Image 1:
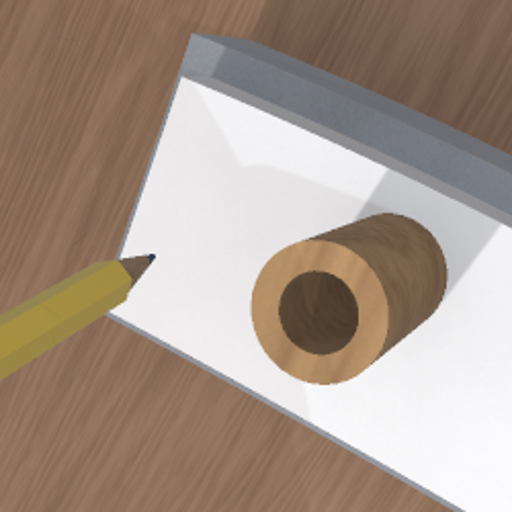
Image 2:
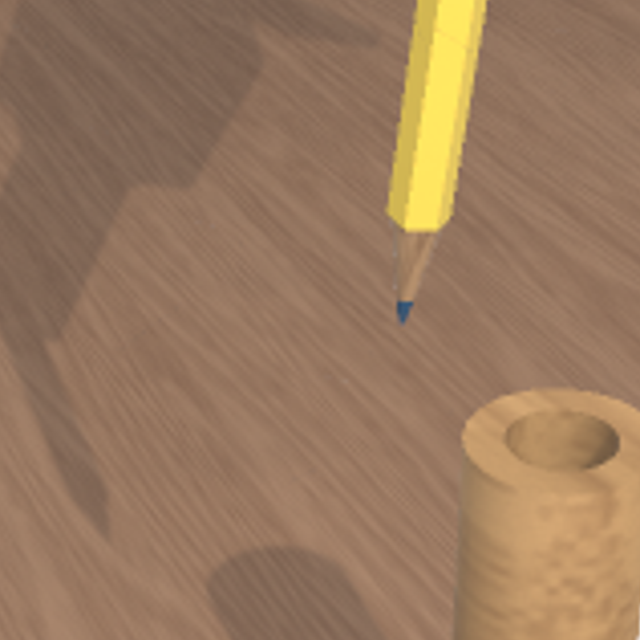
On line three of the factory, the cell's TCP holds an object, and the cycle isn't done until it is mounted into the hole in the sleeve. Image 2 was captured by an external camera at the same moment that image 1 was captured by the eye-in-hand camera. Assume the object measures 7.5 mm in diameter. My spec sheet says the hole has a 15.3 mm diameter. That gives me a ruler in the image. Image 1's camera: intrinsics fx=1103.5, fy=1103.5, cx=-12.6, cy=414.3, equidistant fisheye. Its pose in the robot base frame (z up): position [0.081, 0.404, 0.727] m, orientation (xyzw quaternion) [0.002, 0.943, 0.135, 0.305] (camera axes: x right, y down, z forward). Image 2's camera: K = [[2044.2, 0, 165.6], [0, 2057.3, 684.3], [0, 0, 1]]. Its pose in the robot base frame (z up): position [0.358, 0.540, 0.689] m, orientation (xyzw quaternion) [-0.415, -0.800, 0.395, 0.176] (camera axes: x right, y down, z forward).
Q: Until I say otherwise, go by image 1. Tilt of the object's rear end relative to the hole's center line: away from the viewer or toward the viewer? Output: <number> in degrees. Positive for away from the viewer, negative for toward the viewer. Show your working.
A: If it were straight, the object would be seen about 28° from end-on
It's seen about 31° from end-on
Its rear end leans 31 - 28 = 3° away from the viewer, so its leading end points toward the viewer
=> 3
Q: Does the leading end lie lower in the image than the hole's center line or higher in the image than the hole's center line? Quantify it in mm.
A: 19.7 mm higher
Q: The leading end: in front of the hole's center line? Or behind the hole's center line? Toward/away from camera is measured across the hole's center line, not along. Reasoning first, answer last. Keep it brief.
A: Image 1: leading end at (153, 256), hole at (318, 313)
Image 2: leading end at (401, 323), hole at (561, 439)
Let g be the gap along the axis, d the offset away from image 1's camera, and s the offset downward in image 1
s ≈ -19.7 mm
In image 1 it looks 19.1 mm out along the axis: 0.36 g + 0.92 d + 0.13 s = 19.1
In image 2 it looks 12.8 mm out along the axis: 0.85 g - 0.53 d - 0.03 s = 12.8
Solving: g = 23.3 mm, d = 14.4 mm
=> Behind
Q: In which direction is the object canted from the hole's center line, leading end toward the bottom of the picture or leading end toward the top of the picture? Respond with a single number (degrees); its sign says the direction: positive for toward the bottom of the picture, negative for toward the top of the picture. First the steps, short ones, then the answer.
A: Leading end at (153, 256)
30 mm back along its center line: (61, 310)
If it were straight, that would be at (59, 284)
The difference has a component of 24.4 px toward the bottom of the picture
At about 6.97 px/mm, that's 24.4 / 6.97 = 3.5 mm
Its rear end leans asin(3.5 / 30) = 7° that way, so its leading end points toward the top of the picture
=> -7
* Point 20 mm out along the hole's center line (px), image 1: (279, 334)
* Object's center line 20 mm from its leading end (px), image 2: (424, 176)
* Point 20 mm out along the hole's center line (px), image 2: (573, 304)
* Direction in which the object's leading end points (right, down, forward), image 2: [-0.05, 0.73, 0.68]
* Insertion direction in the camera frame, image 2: [0.05, 0.78, 0.63]
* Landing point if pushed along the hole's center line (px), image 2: (396, 483)
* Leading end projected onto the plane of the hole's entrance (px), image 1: (210, 239)
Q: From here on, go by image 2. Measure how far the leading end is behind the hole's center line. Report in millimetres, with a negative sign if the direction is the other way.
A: -12.1
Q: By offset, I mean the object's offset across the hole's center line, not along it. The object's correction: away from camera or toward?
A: Away from the camera.
